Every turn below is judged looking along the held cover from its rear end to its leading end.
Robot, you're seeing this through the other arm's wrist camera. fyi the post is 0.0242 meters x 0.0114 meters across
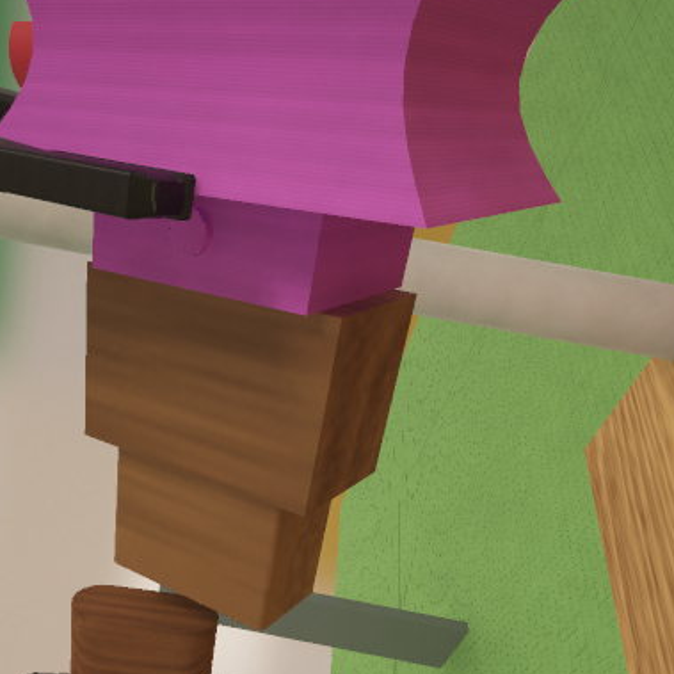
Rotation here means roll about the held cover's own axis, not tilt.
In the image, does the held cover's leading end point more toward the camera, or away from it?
away
